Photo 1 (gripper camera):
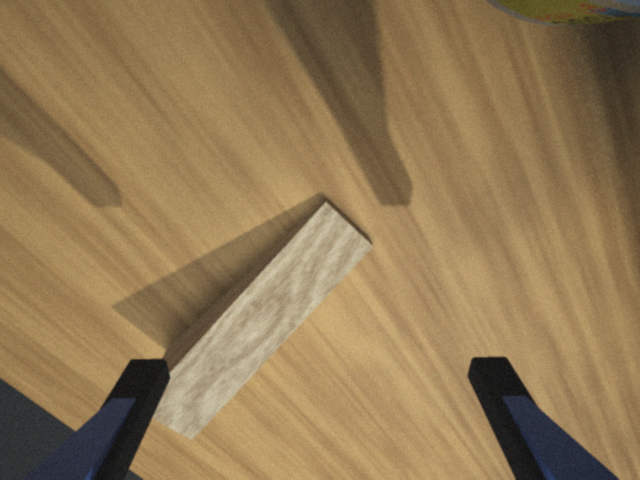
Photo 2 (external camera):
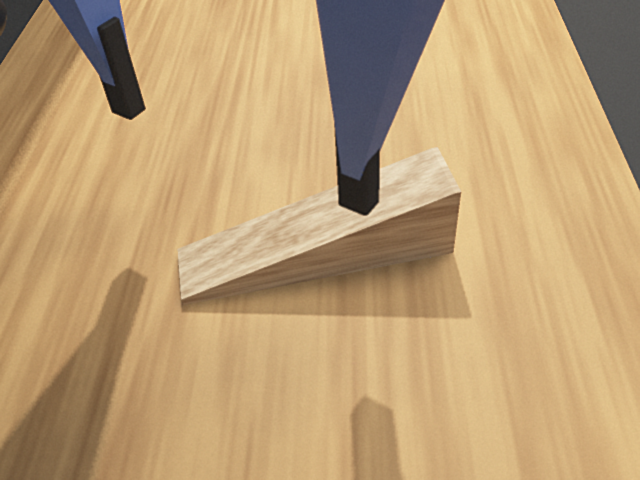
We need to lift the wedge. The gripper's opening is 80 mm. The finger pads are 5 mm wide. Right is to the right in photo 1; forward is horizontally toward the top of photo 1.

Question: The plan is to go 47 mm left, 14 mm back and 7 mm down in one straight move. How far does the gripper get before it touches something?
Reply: All the way
